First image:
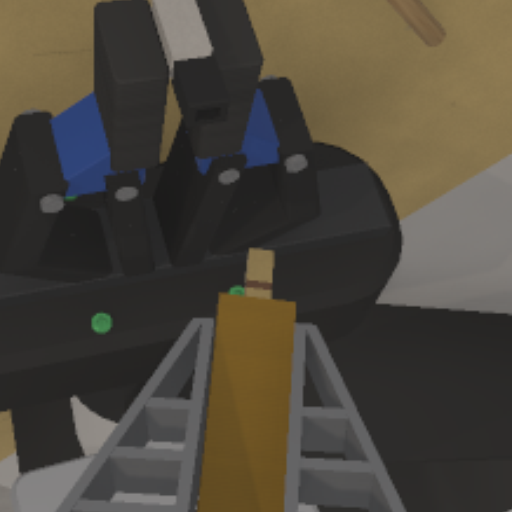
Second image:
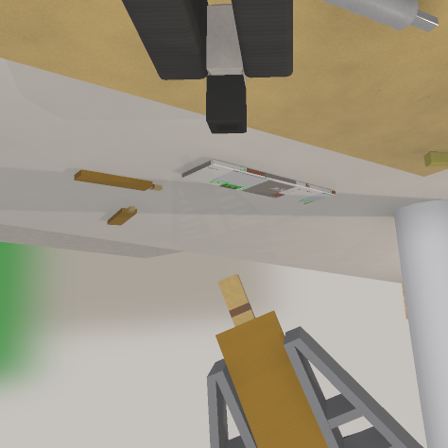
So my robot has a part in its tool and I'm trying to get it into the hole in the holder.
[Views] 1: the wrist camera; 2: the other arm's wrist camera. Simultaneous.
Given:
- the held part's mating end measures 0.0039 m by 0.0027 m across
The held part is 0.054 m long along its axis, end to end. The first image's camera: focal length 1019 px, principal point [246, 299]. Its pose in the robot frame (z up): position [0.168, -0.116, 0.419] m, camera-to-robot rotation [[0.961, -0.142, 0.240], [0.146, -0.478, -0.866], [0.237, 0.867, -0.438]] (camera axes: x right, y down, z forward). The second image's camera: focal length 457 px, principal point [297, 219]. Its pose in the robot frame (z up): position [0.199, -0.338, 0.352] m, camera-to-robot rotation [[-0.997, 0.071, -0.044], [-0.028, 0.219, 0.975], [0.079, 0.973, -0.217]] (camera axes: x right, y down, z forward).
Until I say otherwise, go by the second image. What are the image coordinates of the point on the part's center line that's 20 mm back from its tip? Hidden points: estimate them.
[267, 378]

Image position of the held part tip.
[228, 277]

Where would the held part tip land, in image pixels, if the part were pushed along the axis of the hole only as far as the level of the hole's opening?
[227, 132]

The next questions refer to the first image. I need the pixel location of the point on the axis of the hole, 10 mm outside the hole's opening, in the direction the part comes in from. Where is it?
[223, 161]

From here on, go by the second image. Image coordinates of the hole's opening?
[227, 128]

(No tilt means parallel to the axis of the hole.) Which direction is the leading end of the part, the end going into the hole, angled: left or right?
left

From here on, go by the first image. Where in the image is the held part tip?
[260, 254]

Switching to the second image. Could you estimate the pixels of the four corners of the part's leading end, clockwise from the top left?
[217, 281], [236, 273], [238, 274], [219, 282]

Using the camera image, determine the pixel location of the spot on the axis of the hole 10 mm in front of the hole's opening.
[227, 175]

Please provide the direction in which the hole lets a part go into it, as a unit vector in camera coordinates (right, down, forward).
[-0.04, -0.98, 0.22]

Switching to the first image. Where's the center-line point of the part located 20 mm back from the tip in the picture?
[251, 367]

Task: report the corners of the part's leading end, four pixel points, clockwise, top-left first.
[249, 247], [274, 250], [271, 260], [247, 257]

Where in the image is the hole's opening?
[208, 114]

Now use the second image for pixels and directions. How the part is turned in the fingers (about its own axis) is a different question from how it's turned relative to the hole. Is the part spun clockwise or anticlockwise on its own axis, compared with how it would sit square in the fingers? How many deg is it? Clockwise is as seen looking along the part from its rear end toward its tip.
8 degrees clockwise

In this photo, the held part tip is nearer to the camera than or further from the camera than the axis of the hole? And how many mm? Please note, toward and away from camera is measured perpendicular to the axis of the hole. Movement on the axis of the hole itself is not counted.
2.2 mm further

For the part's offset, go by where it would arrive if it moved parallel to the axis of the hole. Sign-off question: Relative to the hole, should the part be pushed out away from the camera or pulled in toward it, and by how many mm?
In toward the camera, 2.2 mm

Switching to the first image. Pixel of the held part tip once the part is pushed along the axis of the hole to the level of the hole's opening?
[210, 106]

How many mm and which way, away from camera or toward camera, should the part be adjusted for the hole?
2.1 mm away from the camera.

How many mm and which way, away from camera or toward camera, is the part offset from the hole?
2.1 mm toward the camera.
